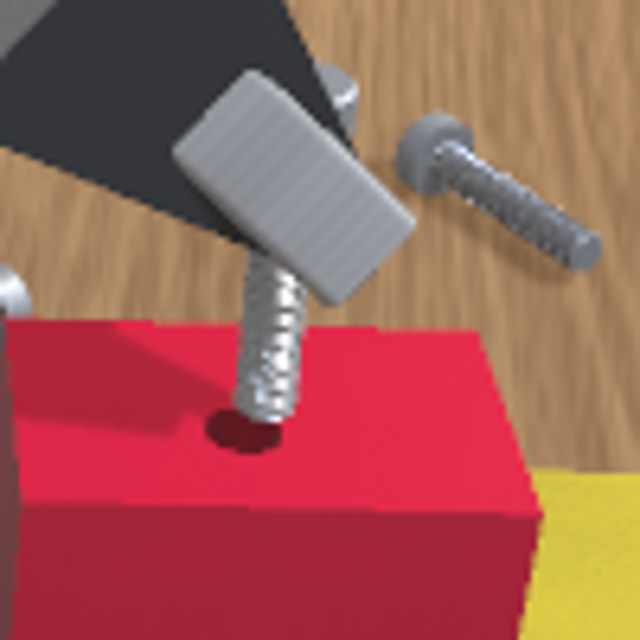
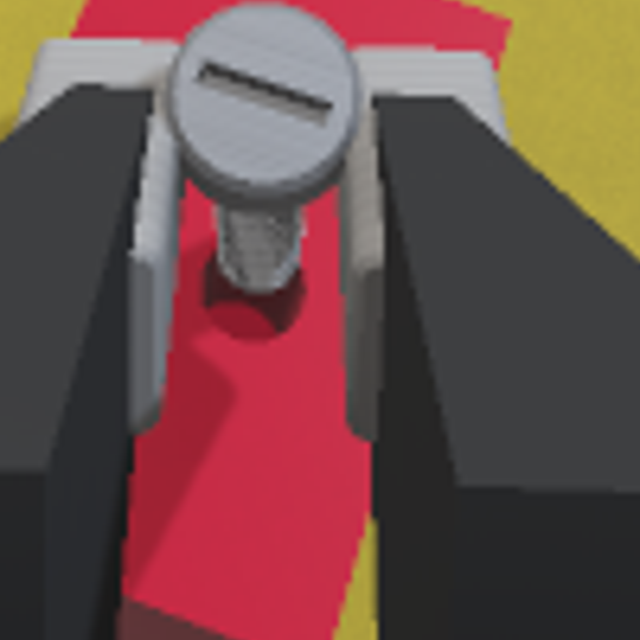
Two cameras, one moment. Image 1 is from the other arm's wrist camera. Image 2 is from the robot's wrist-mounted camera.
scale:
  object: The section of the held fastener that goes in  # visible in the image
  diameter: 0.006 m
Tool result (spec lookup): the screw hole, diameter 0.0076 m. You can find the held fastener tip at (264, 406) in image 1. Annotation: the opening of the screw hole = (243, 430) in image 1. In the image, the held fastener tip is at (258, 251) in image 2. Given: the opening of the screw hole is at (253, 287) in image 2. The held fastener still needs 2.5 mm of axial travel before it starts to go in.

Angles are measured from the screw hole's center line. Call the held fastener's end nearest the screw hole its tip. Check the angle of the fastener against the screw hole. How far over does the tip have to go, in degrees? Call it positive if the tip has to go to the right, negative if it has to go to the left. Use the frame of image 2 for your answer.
-4°
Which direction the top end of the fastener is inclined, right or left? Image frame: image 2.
It is inclined to the left.
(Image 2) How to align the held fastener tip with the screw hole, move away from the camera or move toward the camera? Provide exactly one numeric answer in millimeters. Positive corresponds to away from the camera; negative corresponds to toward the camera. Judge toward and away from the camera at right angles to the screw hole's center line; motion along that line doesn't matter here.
-1.8
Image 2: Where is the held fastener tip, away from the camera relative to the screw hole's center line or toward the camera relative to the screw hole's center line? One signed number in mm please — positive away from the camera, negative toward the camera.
1.8
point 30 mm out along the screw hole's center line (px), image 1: (279, 152)
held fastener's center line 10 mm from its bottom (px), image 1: (273, 312)
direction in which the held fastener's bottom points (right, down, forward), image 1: [-0.02, 0.89, 0.46]
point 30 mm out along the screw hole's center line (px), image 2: (296, 159)
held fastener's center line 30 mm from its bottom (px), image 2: (263, 112)
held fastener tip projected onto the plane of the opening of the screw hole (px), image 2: (255, 261)
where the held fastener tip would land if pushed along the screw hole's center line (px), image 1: (261, 428)
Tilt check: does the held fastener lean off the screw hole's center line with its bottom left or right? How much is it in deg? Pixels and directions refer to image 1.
right, 2°
